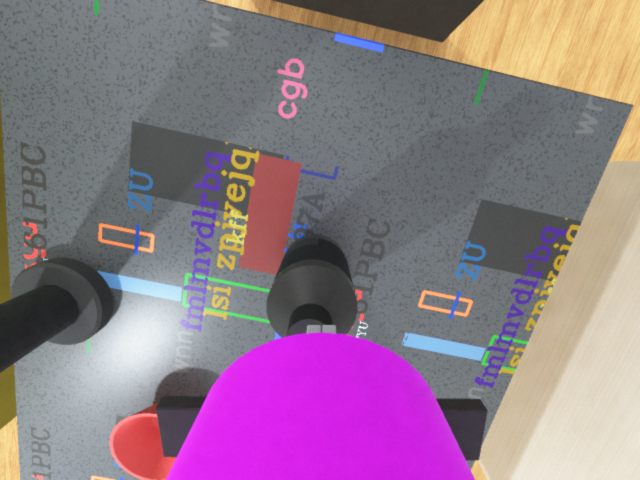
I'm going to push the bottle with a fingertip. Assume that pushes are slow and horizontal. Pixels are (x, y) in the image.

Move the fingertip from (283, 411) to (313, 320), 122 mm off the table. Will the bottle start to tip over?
Yes.
